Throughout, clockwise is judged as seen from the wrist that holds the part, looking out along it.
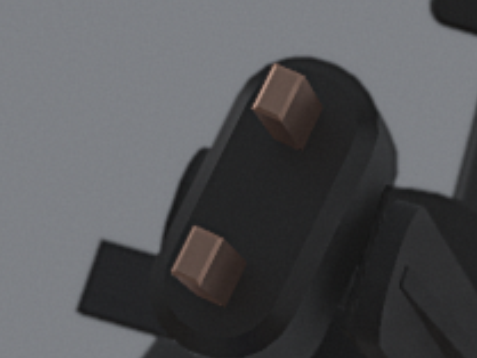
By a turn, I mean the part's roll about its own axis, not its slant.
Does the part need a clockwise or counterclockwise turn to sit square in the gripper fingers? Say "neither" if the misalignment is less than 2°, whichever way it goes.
clockwise
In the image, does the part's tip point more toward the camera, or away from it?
toward
